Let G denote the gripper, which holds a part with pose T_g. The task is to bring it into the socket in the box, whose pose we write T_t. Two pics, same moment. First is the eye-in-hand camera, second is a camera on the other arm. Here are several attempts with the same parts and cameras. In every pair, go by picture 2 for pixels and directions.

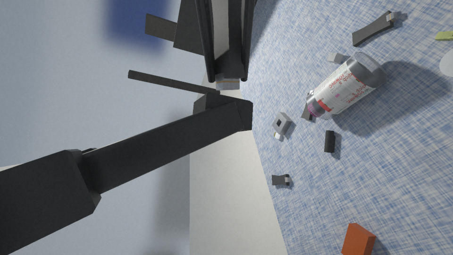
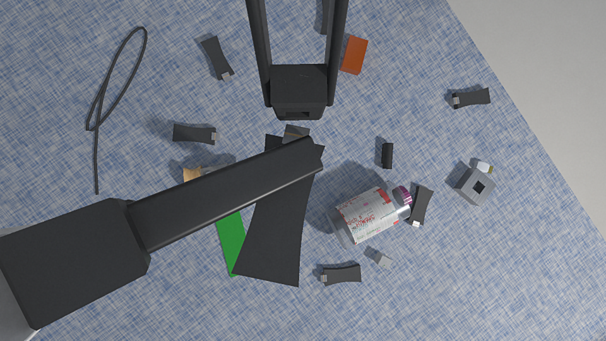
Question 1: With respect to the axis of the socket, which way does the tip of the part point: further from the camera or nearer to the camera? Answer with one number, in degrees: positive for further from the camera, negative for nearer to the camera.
12

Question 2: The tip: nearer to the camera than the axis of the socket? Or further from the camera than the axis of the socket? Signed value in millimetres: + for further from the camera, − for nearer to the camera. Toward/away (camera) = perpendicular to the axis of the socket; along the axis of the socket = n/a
2.1

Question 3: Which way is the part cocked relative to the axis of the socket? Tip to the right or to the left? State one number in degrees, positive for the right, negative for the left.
13
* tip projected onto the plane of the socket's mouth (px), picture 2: [297, 115]
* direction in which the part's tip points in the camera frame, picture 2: [0.20, -0.95, 0.23]

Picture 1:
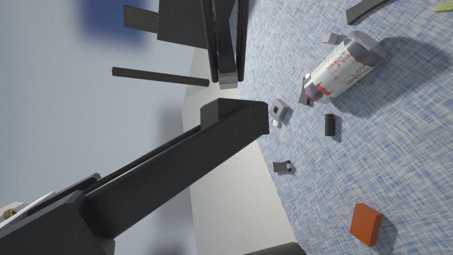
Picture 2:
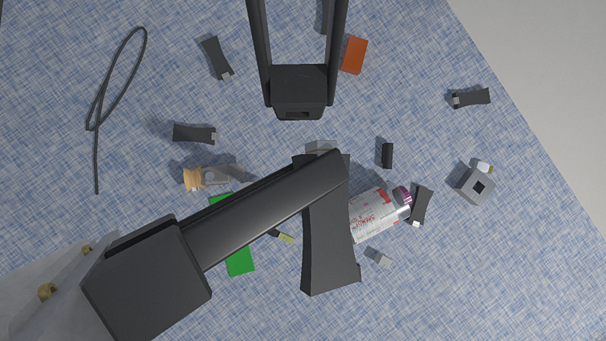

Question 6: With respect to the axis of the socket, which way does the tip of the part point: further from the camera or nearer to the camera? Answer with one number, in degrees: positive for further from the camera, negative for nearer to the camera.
3

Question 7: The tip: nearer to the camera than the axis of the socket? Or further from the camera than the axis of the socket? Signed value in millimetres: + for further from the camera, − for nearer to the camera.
3.2

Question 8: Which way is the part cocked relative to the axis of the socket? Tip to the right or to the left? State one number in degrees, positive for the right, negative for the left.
-3
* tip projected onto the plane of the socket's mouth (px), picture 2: [319, 115]
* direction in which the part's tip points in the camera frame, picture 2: [-0.07, -1.00, 0.07]

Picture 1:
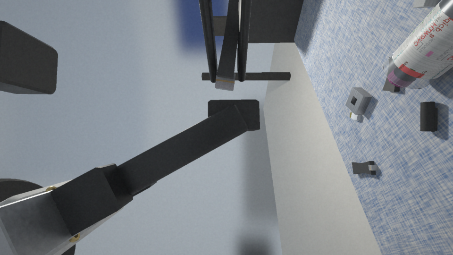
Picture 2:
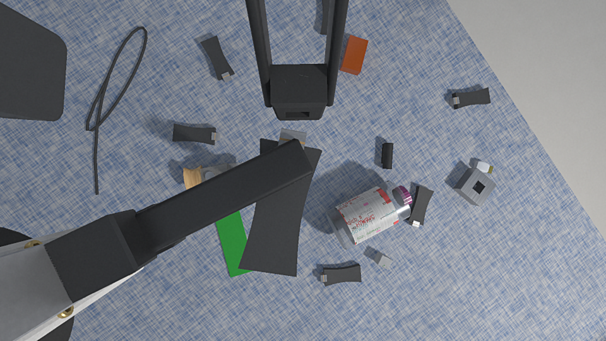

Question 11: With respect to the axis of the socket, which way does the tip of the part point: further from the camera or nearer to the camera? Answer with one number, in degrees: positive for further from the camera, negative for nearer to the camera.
-9

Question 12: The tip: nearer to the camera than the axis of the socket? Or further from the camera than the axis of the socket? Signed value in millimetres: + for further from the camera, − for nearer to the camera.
-4.3

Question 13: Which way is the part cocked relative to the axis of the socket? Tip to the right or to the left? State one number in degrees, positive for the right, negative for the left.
12
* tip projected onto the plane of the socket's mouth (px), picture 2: [293, 112]
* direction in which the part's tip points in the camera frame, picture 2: [0.19, -0.97, -0.13]
